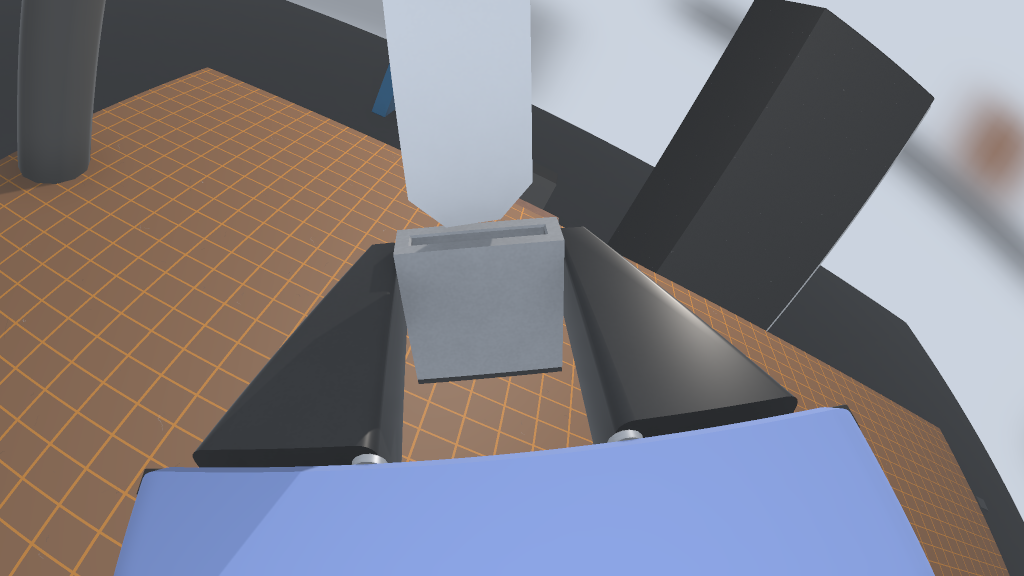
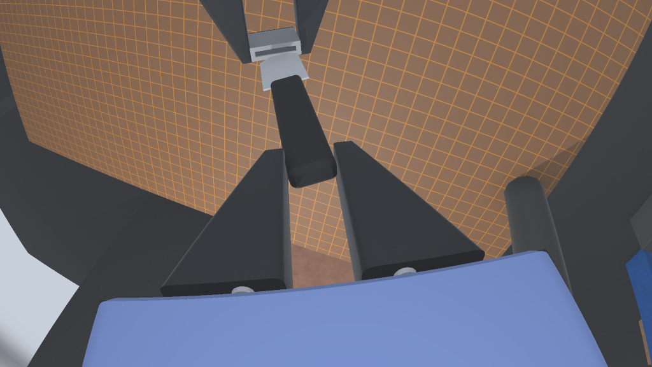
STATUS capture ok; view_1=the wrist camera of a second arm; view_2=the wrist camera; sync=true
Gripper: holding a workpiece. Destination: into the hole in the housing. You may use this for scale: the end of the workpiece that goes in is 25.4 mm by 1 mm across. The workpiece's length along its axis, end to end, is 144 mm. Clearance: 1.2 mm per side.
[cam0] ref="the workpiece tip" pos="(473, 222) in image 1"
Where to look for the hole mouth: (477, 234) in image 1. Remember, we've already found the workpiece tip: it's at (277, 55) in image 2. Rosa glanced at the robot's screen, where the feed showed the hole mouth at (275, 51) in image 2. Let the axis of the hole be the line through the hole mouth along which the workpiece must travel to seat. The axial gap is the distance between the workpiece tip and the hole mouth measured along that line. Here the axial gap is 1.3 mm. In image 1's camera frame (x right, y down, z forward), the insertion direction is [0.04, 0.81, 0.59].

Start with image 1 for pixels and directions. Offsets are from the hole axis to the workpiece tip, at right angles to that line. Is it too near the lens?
No
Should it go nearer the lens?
Yes
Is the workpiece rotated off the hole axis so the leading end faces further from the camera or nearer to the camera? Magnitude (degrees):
4° further
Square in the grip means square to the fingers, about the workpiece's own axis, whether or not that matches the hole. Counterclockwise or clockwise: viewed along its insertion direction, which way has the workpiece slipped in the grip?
It has slipped counterclockwise in the grip.
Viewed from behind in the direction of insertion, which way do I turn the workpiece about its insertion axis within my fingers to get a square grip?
Clockwise
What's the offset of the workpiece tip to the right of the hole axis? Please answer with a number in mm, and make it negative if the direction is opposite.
-0.7
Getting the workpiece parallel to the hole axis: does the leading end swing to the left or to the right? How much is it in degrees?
0°
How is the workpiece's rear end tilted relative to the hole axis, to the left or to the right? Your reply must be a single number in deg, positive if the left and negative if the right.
0
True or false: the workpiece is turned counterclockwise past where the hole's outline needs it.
True
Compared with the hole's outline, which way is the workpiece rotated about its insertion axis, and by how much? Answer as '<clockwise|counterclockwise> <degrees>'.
counterclockwise 7
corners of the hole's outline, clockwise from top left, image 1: (411, 236), (543, 225), (545, 233), (410, 244)
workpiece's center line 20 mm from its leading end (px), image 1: (466, 135)
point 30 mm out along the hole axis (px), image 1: (466, 93)
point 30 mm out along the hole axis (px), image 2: (280, 67)
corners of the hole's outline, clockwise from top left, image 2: (255, 52), (296, 45), (296, 50), (255, 56)
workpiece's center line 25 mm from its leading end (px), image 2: (280, 66)
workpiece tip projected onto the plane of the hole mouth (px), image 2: (277, 54)
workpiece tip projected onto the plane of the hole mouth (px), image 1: (473, 228)
